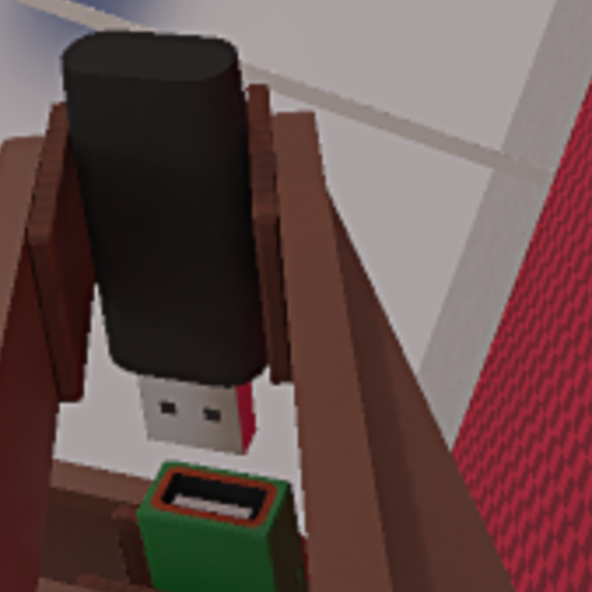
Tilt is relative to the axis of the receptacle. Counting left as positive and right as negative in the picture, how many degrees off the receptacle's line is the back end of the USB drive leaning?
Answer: -2°
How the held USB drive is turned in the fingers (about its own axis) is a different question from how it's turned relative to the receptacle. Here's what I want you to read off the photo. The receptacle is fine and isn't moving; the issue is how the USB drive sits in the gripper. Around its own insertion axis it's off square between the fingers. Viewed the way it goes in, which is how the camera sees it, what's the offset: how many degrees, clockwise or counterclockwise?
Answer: 20 degrees clockwise
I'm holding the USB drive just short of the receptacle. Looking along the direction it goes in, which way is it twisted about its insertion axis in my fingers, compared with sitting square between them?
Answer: Clockwise
